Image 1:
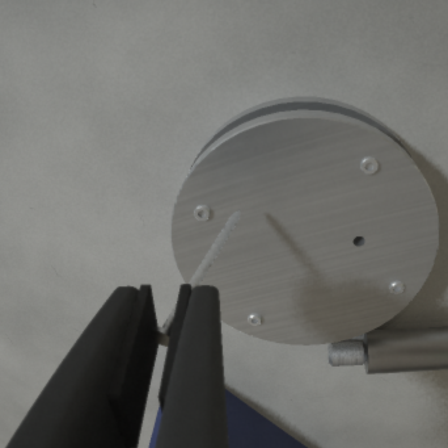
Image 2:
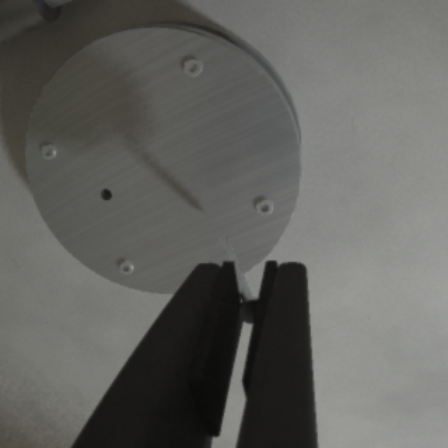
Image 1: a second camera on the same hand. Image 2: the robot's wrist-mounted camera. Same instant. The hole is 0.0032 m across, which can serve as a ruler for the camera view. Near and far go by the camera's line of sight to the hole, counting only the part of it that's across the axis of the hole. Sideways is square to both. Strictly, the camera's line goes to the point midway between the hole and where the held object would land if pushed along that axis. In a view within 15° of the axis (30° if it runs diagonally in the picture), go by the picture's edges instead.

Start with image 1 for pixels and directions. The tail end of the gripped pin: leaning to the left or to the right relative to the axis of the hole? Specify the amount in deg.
16.6° left

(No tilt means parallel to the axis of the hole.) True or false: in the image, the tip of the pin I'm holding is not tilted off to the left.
True

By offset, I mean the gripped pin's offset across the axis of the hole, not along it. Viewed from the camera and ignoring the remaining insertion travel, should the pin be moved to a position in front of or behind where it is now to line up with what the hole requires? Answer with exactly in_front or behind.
behind

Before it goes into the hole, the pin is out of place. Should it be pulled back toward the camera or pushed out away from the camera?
Pushed out

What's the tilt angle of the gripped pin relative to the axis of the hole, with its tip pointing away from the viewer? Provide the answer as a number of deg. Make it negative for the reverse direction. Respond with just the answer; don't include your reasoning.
-7.9

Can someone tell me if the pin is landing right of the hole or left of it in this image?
It's landing left of it.

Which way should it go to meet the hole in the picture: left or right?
Right
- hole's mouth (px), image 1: (359, 241)
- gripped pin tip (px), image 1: (240, 209)
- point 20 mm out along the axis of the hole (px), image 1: (368, 288)
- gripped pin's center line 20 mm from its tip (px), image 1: (205, 265)
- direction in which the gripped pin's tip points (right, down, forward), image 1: [0.35, -0.74, 0.58]
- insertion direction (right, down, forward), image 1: [0.08, -0.67, 0.74]
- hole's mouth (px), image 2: (106, 194)
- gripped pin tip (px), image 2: (222, 235)
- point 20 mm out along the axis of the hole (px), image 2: (77, 233)
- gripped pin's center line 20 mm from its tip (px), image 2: (234, 266)
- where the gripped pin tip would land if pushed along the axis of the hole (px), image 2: (226, 223)
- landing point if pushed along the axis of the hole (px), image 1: (242, 197)
